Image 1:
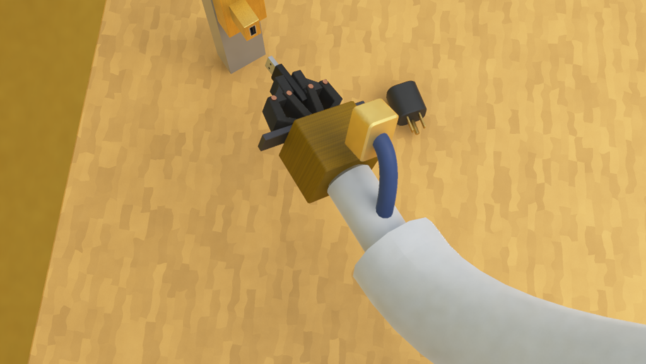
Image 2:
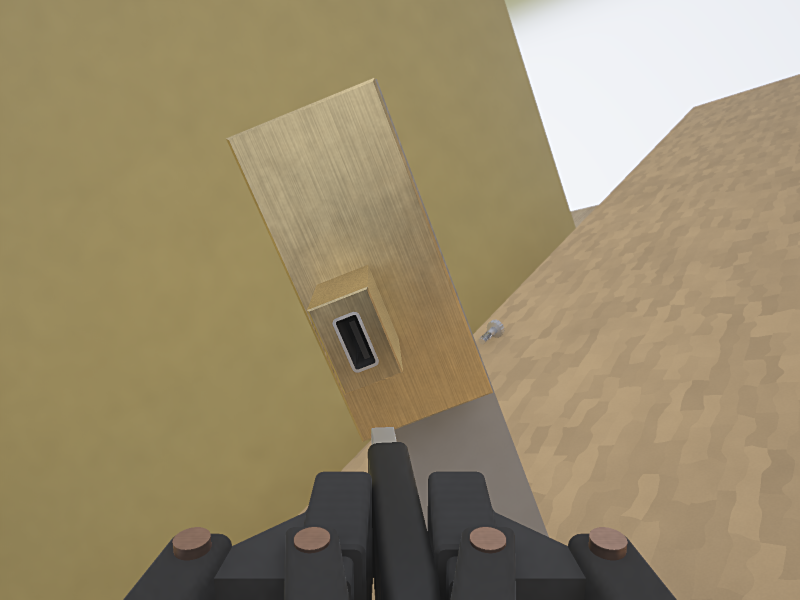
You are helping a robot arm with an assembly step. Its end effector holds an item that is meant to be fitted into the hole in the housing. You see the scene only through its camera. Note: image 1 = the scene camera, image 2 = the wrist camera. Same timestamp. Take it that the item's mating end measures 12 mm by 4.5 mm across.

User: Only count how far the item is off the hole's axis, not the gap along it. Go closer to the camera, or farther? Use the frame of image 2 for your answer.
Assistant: Closer.
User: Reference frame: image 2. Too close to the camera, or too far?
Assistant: Too far.
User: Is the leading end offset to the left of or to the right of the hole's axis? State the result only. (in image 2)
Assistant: right
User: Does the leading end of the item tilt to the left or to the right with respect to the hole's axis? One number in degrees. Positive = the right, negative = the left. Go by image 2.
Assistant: -3
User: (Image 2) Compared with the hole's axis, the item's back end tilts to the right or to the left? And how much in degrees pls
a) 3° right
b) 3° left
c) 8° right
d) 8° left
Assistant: a
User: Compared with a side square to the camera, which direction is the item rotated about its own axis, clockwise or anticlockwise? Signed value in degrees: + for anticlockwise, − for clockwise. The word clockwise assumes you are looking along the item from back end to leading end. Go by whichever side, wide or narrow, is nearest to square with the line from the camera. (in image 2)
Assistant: -7
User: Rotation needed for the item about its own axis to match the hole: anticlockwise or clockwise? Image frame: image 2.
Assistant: anticlockwise
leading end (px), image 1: (268, 60)
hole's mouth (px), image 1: (252, 30)
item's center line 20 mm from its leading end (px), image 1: (281, 77)
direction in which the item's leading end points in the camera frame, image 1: [-0.59, -0.77, 0.27]
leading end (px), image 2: (382, 454)
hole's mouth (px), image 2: (355, 342)
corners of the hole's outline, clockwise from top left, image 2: (334, 322), (355, 313), (376, 362), (356, 370)
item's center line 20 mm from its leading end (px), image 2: (391, 513)
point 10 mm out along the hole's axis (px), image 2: (354, 357)
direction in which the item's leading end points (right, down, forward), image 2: [-0.10, -0.25, 0.96]
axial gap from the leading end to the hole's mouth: 0.0233 m
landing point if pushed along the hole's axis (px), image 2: (381, 405)
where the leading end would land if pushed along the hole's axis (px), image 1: (254, 40)
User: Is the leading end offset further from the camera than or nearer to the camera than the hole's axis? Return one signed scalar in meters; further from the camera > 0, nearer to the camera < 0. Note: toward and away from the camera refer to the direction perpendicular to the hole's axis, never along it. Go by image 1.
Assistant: 0.0162
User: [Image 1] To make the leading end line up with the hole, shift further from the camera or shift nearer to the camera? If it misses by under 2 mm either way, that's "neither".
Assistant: nearer
